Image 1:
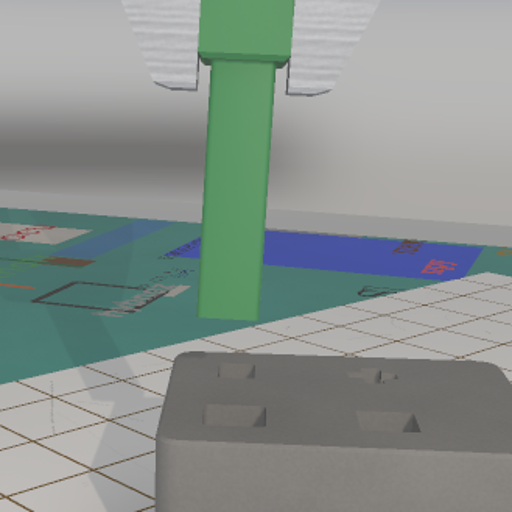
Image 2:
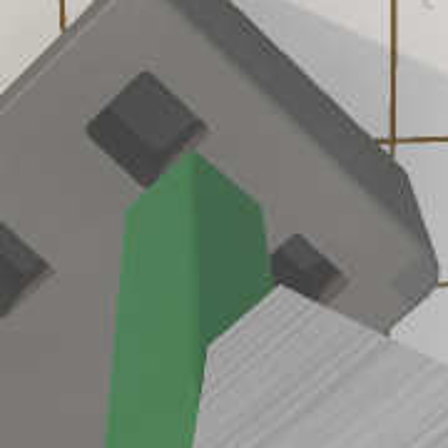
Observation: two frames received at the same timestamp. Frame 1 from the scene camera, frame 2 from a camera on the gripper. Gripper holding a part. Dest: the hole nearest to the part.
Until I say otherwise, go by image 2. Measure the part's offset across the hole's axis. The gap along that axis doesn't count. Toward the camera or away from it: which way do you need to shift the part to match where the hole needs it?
Toward
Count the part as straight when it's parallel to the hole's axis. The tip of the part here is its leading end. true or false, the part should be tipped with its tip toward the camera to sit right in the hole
false
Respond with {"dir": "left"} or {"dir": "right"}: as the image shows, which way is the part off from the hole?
{"dir": "right"}
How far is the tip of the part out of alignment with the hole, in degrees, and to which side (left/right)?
5 degrees, left
